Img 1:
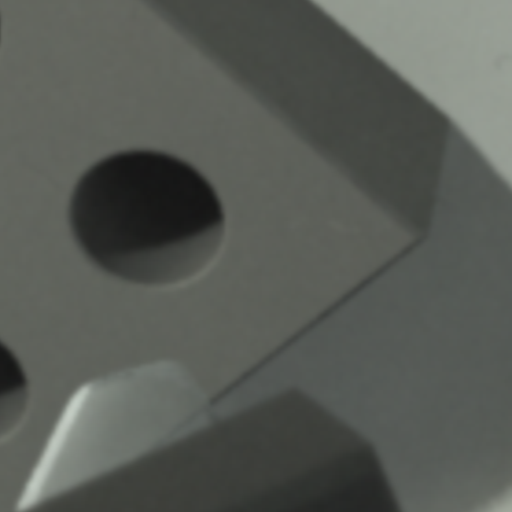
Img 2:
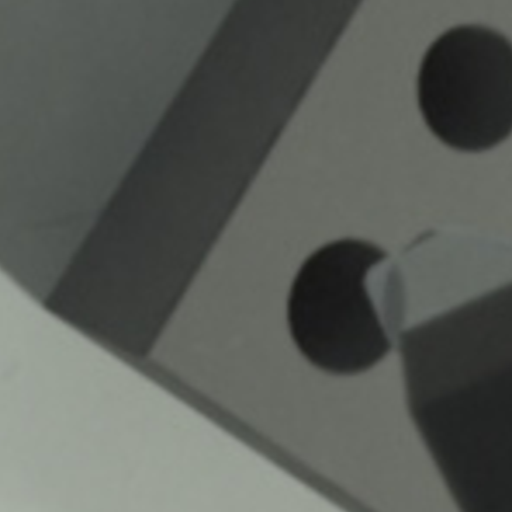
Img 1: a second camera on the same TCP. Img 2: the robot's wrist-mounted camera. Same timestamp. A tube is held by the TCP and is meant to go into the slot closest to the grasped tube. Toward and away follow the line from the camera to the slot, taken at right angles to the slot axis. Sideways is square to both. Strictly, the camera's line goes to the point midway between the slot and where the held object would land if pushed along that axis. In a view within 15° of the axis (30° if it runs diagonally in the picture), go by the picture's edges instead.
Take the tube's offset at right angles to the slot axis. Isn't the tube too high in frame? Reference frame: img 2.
Yes
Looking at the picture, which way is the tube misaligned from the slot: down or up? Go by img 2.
Up
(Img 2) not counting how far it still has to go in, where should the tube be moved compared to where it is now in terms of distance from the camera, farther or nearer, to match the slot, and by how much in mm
farther, 8 mm
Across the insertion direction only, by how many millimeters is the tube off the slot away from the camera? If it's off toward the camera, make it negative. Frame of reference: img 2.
-8 mm
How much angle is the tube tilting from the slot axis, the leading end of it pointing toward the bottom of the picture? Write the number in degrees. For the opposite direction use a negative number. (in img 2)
0
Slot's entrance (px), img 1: (146, 220)
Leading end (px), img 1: (171, 377)
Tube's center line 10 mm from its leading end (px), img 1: (149, 430)
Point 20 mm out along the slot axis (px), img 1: (104, 305)
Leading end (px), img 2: (380, 281)
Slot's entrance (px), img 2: (347, 305)
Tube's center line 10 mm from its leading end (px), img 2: (431, 297)
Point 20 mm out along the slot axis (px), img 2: (439, 337)
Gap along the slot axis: 20 mm
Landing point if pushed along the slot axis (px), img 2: (293, 255)
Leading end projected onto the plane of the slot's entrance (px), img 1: (207, 288)
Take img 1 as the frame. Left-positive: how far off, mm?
-8 mm
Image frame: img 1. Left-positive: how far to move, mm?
8 mm
